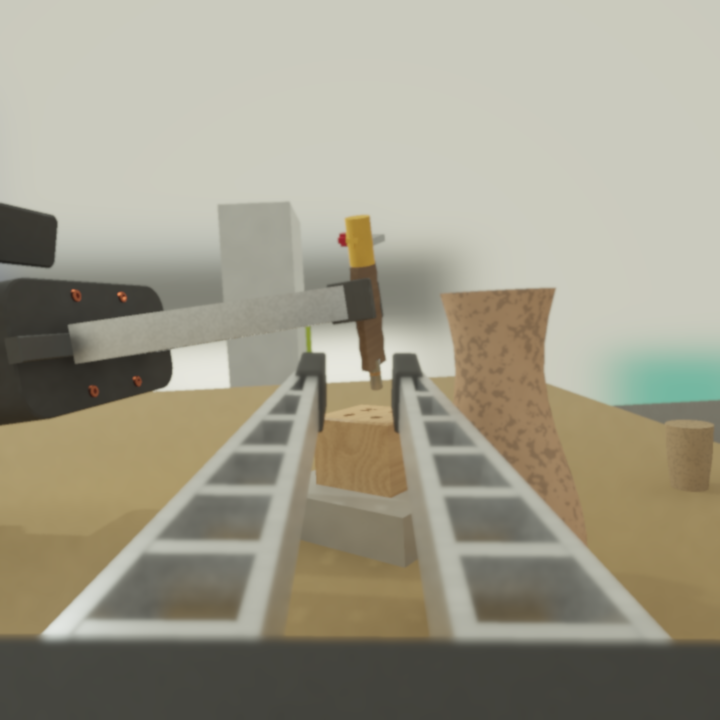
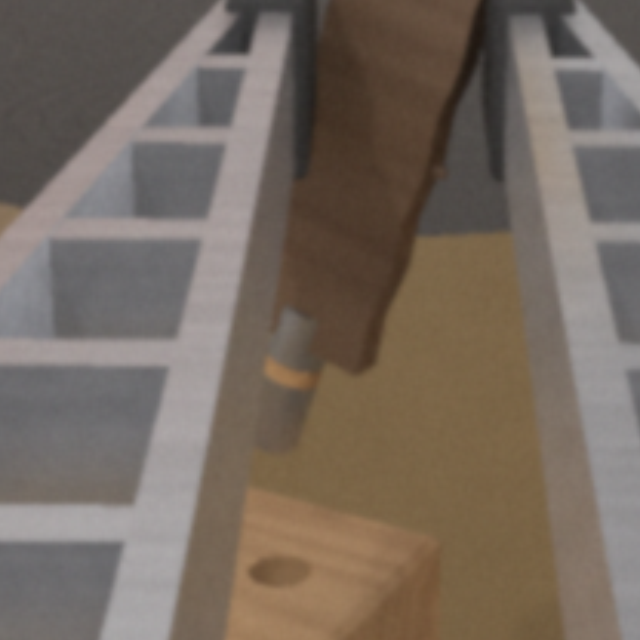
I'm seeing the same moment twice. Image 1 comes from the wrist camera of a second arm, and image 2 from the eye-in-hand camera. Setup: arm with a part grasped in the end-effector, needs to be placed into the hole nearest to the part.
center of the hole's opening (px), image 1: [376, 417]
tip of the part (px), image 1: [376, 387]
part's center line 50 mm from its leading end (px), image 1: [363, 275]
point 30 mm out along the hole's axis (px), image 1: [373, 348]
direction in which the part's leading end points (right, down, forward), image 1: [0.11, 0.92, 0.37]
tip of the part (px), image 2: [268, 439]
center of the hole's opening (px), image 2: [280, 569]
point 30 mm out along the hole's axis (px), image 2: [279, 260]
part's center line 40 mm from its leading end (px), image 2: [402, 34]
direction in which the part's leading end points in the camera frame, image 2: [-0.31, 0.93, 0.20]
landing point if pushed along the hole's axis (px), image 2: [269, 566]
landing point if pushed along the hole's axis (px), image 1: [378, 416]
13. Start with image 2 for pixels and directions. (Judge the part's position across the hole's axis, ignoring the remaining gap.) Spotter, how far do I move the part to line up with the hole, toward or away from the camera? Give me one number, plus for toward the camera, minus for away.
+0.7 mm
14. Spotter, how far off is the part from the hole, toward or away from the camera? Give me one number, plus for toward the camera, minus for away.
-0.7 mm
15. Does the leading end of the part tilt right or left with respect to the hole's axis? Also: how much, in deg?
left, 17°
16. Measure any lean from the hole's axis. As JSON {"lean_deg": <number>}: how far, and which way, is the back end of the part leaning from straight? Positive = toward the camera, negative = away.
{"lean_deg": 2}
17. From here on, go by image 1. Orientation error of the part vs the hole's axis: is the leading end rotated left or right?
right
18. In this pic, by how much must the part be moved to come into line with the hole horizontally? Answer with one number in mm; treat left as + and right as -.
+0.8 mm
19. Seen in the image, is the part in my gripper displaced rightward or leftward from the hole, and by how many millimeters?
Rightward, 0.8 mm
